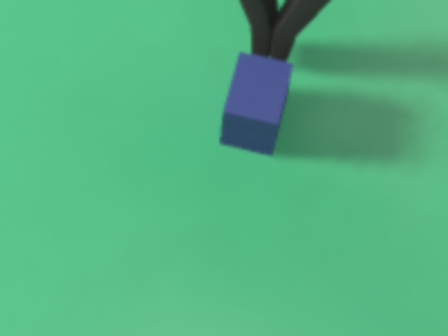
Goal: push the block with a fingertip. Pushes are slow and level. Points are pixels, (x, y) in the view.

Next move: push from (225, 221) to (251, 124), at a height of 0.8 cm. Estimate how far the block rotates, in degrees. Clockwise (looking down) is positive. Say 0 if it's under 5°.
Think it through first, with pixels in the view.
In the view, it goes mostly up.
The center of mass is at (255, 104). Projected to the push's height, it's at (254, 110).
The push's line passes through the center of mass.
Pushing up, through the center of mass, slides it with almost no turn.
Answer: 0
